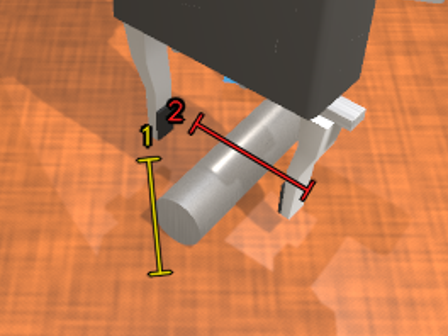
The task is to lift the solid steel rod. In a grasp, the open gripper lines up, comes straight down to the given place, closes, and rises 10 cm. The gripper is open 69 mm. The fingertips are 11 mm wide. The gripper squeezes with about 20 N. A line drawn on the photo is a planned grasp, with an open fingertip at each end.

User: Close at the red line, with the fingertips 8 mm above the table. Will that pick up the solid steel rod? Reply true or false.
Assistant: true
